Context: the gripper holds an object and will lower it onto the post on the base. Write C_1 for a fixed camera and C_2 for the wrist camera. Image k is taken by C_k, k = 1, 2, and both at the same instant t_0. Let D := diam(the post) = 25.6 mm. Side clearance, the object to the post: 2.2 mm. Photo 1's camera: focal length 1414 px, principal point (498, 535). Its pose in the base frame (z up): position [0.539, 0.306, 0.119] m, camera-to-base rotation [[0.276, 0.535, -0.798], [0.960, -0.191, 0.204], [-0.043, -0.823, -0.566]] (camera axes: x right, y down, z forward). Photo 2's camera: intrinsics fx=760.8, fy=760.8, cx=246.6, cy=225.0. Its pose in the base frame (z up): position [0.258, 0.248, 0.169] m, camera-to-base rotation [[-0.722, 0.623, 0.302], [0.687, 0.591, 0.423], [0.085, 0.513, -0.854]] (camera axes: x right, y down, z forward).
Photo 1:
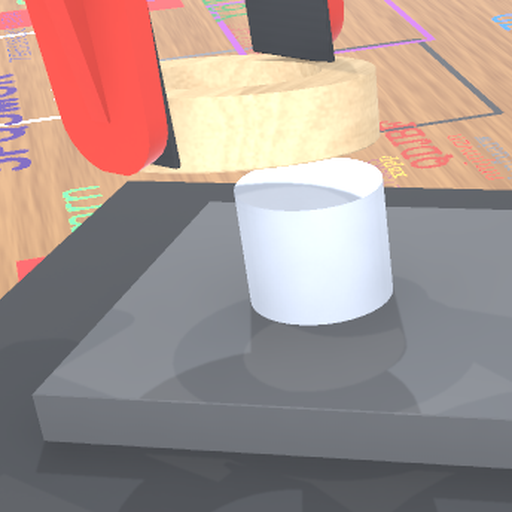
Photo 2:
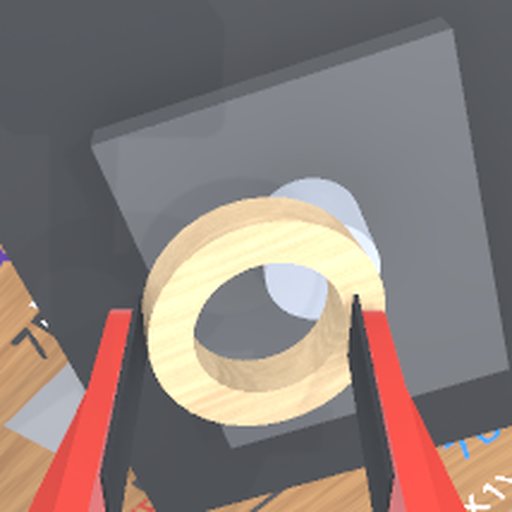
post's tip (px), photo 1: (308, 182)
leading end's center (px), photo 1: (233, 143)
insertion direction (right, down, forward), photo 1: [0.04, 0.82, 0.57]
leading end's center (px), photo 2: (257, 300)
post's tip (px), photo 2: (323, 273)
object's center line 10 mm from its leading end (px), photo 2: (269, 328)
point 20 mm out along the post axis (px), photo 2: (340, 330)
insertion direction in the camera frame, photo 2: [-0.09, -0.51, 0.85]
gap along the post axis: 11.8 mm
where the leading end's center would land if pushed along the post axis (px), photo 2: (252, 268)
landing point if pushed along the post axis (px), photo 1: (244, 213)

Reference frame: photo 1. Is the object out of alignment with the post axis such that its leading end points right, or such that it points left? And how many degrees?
left, 2 degrees

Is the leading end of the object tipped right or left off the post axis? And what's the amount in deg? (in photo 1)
left, 2 degrees

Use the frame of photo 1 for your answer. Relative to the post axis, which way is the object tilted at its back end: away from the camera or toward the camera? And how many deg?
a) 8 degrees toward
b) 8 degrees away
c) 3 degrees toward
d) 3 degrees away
b

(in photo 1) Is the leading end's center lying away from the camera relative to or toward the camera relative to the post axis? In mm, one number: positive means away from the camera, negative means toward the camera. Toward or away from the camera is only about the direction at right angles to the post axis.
-11.1

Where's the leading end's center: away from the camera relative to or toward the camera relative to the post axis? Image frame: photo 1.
toward
